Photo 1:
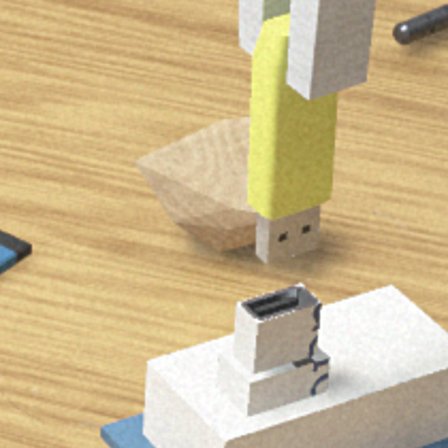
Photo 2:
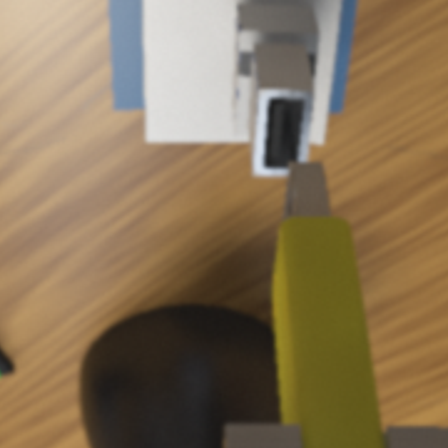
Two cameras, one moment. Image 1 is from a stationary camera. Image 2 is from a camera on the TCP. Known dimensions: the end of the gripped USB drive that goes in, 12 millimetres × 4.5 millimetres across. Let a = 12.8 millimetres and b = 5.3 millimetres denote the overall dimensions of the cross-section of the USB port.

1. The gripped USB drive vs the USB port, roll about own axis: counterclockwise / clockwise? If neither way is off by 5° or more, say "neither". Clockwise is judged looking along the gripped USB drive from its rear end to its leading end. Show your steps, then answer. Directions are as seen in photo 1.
Across its leading end, its midline runs from (261, 260) to (312, 242)
Matched to the USB port, that would run from (261, 260) to (312, 242)
So it's rolled about 0°
So: neither

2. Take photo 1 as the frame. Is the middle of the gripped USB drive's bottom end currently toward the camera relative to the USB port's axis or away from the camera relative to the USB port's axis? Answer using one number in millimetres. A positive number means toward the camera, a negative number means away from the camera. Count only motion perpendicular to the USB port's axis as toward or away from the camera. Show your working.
Photo 1: leading end at (286, 251), USB port at (279, 302)
Photo 2: leading end at (301, 195), USB port at (283, 134)
Let g be the gap along the axis, d the offset away from photo 1's camera, and s the offset to the right in photo 1
s ≈ 0.5 mm
In photo 1 it looks 10.3 mm out along the axis: 0.82 g + 0.57 d = 10.3
In photo 2 it looks 8.4 mm out along the axis: 0.59 g - 0.6 d - 0.55 s = 8.4
Solving: g = 13.4 mm, d = -1.3 mm
So: +1.3

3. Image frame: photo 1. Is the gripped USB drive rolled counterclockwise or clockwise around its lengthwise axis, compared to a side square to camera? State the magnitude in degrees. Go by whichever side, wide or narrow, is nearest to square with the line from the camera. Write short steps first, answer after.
Across its leading end, its midline runs from (261, 260) to (312, 242)
Square to the camera, that would run from (256, 250) to (317, 252)
So it's rolled about 35° counterclockwise
So: 35° counterclockwise

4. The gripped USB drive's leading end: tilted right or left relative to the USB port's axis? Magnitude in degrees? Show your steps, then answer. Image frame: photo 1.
Leading end at (286, 251)
30 mm back along its center line: (293, 122)
If it were straight, that would be at (299, 121)
The difference has a component of 6.2 px left
At about 5.36 px/mm, that's 6.2 / 5.36 = 1.2 mm
Its rear end leans asin(1.2 / 30) = 2° that way, so its leading end points right
So: 2° right
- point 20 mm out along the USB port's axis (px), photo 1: (287, 219)
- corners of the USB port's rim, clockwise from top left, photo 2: (267, 96), (305, 98), (297, 169), (262, 168)
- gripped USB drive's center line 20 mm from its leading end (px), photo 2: (315, 306)
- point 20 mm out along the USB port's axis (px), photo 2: (296, 224)
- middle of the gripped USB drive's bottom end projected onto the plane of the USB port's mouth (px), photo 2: (292, 136)
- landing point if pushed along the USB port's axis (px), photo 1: (281, 306)

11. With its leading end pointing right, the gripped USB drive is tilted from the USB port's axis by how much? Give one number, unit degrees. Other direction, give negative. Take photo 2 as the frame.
+1
